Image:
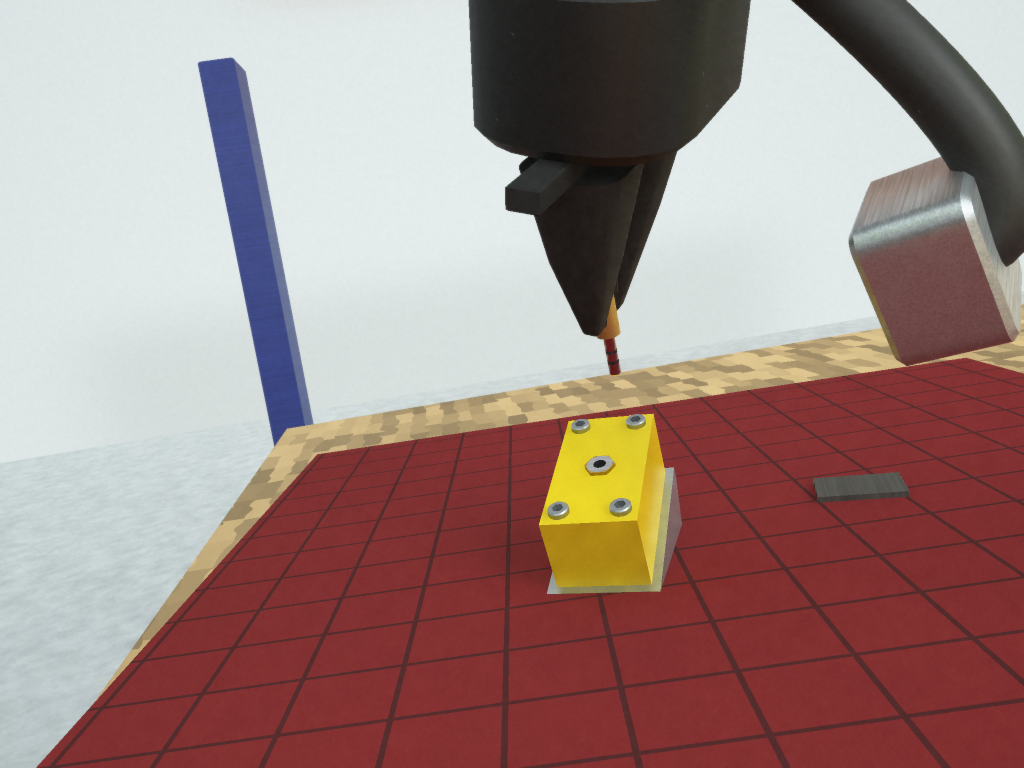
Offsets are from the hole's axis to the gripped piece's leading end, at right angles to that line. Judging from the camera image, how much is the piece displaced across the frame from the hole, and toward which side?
11.4 mm toward the right
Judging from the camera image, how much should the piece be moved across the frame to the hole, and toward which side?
11.4 mm toward the left
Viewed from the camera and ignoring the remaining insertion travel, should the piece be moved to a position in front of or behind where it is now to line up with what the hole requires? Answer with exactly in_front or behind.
behind
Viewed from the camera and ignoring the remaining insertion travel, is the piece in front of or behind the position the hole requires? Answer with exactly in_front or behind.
in_front
